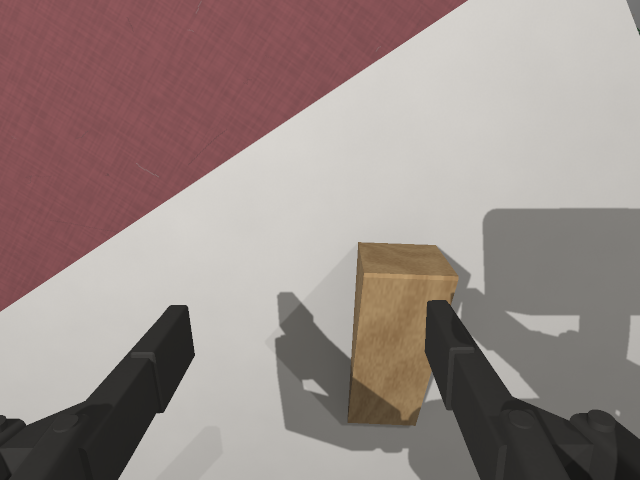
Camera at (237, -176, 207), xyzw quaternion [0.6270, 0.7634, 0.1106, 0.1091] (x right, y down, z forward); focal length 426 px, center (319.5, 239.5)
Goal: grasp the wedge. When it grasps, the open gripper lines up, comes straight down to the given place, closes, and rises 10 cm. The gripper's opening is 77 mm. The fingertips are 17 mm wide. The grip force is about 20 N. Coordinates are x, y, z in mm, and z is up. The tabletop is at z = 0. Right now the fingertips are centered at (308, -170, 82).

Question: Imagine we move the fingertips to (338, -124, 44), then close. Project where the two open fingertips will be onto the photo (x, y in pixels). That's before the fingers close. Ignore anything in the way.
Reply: (313, 363) and (490, 361)

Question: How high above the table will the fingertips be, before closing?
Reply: 44 mm

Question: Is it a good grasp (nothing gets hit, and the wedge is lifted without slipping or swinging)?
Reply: No.

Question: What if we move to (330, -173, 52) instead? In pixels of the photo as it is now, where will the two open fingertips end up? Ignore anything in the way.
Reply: (202, 337) and (388, 334)

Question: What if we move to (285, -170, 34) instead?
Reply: (232, 226) and (416, 221)

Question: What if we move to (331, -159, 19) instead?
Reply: (249, 309) and (406, 306)
